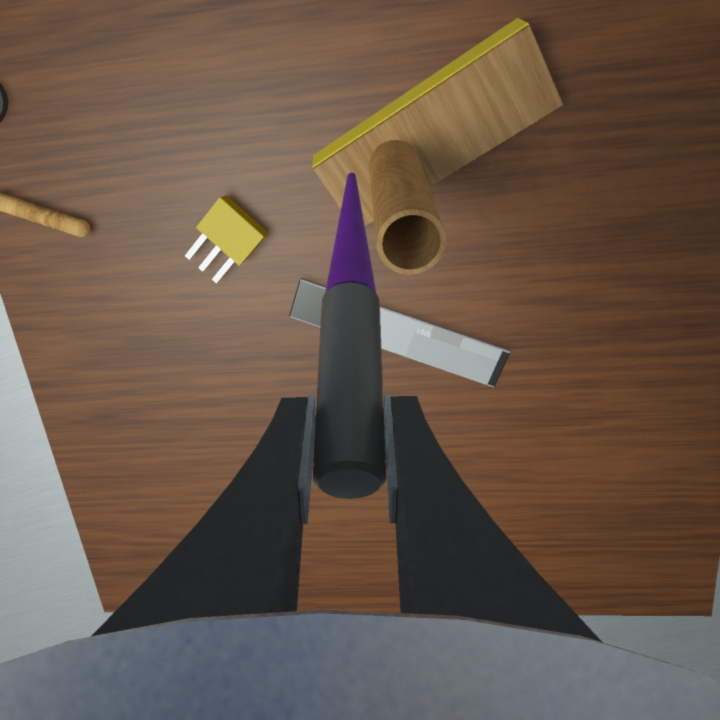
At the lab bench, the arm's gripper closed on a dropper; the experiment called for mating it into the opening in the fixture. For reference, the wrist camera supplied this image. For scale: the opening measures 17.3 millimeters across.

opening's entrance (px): (411, 242)
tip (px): (351, 176)
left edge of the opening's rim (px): (382, 247)
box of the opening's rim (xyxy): [382, 215, 440, 269]
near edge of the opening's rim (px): (408, 215)
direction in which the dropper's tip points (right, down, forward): [0.00, -0.77, 0.64]
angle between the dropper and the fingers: 19 degrees
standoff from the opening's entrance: 10.0 mm
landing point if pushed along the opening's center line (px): (351, 165)
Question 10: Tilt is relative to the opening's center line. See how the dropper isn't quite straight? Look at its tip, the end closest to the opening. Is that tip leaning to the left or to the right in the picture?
Right
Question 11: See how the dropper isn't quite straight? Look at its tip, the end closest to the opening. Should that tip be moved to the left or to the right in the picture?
Left
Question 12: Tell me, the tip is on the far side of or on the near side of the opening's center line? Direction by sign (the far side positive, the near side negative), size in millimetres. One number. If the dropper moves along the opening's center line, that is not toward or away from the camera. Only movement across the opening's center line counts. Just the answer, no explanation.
-25.4
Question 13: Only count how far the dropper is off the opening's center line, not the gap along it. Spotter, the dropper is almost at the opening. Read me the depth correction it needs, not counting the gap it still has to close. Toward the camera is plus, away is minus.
-25.4 mm
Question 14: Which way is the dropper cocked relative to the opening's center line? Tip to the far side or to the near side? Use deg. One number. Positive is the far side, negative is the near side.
-16
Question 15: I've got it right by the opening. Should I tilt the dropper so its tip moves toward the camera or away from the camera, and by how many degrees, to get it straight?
Tip away from the camera, 16°
